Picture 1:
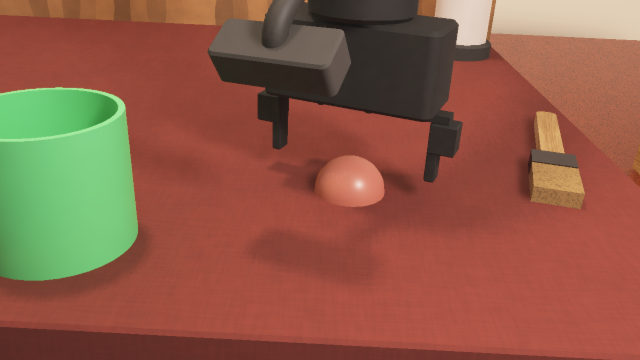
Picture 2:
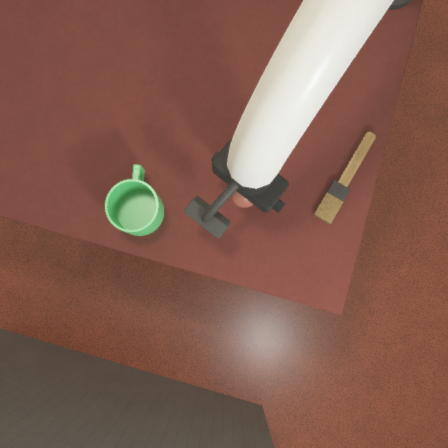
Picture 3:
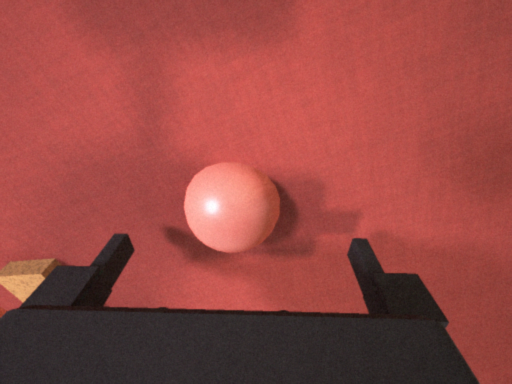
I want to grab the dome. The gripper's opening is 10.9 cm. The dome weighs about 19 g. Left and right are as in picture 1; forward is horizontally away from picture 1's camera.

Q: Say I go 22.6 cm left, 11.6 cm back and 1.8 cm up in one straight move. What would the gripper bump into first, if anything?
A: The mug
